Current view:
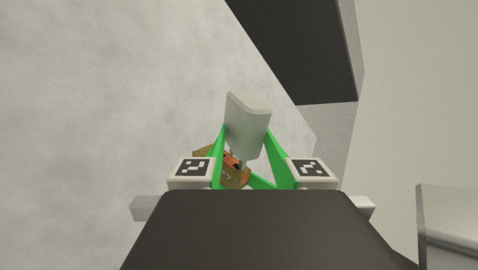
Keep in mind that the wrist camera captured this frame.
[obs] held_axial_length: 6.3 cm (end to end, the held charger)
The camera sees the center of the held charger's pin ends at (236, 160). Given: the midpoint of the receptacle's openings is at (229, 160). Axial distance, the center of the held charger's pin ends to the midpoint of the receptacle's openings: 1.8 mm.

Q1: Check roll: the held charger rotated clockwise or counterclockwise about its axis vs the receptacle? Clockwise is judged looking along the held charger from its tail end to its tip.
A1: clockwise

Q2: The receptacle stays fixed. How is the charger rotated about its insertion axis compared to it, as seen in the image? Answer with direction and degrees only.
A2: clockwise 19 degrees

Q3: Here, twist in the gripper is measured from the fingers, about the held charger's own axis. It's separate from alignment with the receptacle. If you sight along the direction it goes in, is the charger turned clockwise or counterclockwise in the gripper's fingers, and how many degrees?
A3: Counterclockwise, 24 degrees

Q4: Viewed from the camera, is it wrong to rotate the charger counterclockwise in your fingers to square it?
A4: Yes

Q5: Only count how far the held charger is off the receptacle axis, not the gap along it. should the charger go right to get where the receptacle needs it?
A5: no

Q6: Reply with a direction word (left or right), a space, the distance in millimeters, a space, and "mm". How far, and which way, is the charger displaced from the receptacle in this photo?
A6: right 7.0 mm

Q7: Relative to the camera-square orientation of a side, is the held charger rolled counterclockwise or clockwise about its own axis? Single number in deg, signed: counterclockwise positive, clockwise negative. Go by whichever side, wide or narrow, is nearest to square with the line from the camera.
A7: 32

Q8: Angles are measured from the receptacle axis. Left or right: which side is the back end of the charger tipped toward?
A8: Right
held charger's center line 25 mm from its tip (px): (240, 139)
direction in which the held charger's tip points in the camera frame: [-0.16, 0.84, 0.52]
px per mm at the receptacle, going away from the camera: 0.6
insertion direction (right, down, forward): [-0.11, 0.86, 0.49]
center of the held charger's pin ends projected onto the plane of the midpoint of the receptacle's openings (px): (236, 161)
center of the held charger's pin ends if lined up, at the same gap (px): (229, 158)
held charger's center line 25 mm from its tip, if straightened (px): (239, 138)
